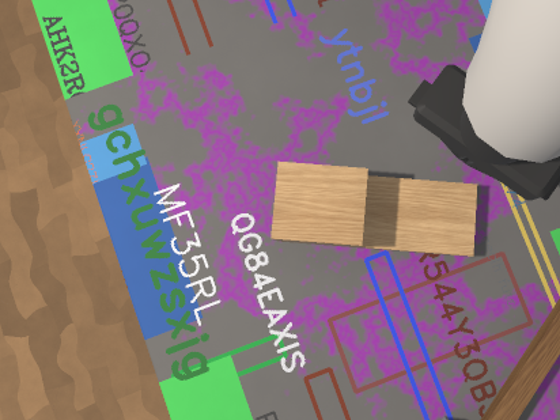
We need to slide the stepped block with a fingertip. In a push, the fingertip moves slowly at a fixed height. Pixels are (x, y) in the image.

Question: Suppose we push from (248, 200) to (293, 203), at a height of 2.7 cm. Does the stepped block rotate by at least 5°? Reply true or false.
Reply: false
